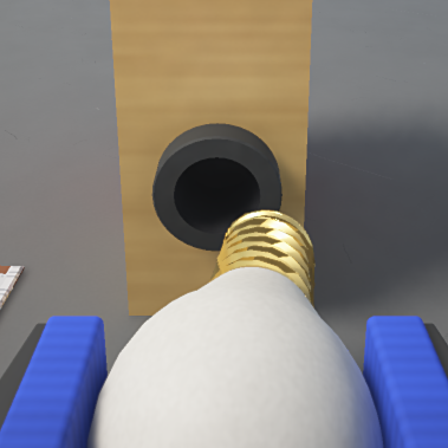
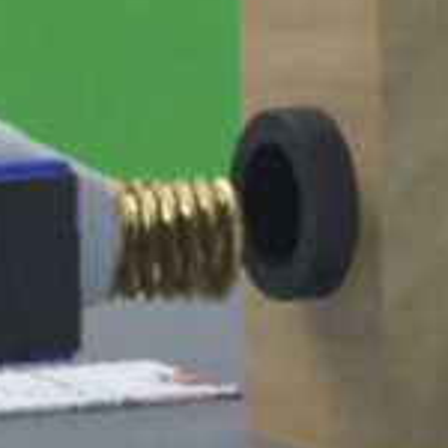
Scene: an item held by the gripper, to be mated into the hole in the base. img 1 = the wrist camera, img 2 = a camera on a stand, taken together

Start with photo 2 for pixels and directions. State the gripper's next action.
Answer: Swing the item's rear end 5 degrees toward the bottom of the picture and 9 degrees to the near side, pivoting on its leading end. Shift the item 4.4 mm toward the top of the picture and 9.4 mm to the far side. Then push it straight in.
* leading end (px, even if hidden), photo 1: (268, 250)
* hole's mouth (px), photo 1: (217, 196)
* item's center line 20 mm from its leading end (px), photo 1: (254, 332)
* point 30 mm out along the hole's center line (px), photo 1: (210, 313)
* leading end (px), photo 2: (224, 241)
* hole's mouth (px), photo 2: (271, 205)
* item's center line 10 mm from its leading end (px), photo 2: (150, 240)
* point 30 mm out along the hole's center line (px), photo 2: (67, 219)
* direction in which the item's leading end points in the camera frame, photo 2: [1.00, 0.01, 0.09]
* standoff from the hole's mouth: 11.9 mm
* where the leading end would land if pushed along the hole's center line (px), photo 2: (306, 235)
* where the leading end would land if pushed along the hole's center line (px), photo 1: (265, 211)
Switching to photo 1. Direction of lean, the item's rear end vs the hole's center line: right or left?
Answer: left
